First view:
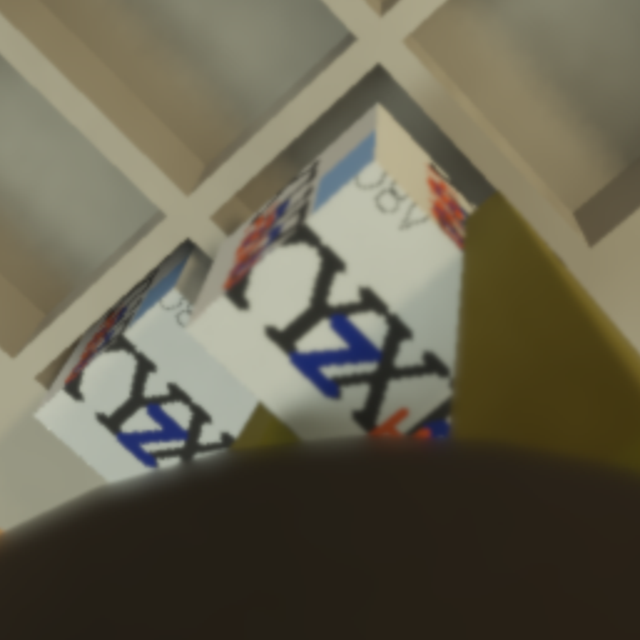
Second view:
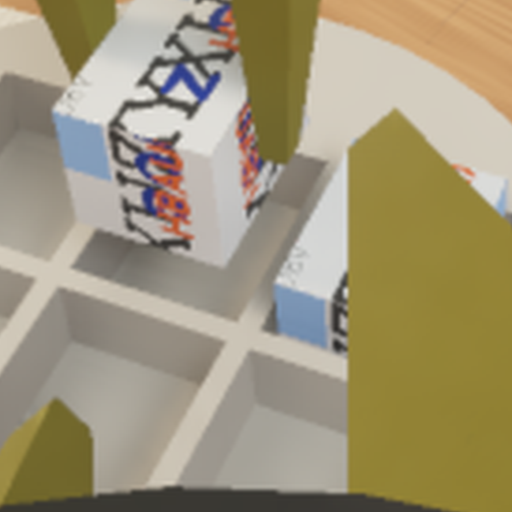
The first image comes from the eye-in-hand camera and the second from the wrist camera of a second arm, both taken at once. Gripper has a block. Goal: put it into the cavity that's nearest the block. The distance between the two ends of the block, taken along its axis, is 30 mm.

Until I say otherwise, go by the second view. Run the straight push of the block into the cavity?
Yes. It's lined up and straight, so guide it straight in.

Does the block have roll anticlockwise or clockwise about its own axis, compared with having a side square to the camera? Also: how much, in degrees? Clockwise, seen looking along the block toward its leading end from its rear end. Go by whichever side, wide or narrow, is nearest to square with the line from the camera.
Clockwise, 31.5°
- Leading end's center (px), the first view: [390, 268]
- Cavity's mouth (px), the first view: [389, 242]
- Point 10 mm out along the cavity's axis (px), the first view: [389, 265]
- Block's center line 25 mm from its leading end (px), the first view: [390, 343]
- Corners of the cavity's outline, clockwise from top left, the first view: [208, 218], [378, 61], [568, 267], [399, 405]
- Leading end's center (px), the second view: [194, 173]
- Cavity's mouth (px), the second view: [201, 213]
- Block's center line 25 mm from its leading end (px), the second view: [182, 78]
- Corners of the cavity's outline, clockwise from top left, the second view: [169, 117], [328, 161], [237, 323], [69, 268]
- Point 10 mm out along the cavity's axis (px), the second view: [196, 179]
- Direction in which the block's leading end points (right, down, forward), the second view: [0.08, 0.68, 0.73]
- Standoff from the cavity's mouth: 11.6 mm
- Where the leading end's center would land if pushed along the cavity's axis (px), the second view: [200, 213]
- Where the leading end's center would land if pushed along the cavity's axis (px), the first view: [390, 241]
